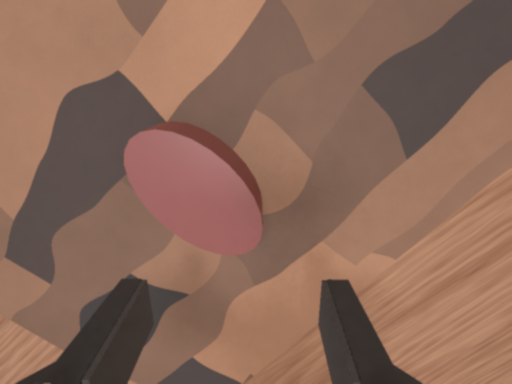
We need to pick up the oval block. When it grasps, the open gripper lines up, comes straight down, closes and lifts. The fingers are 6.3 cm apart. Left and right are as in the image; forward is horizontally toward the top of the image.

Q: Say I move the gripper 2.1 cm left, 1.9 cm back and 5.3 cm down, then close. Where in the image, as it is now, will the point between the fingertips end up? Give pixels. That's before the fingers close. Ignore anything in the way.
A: (205, 264)

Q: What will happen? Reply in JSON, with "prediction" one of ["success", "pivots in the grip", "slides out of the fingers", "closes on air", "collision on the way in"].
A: {"prediction": "closes on air"}
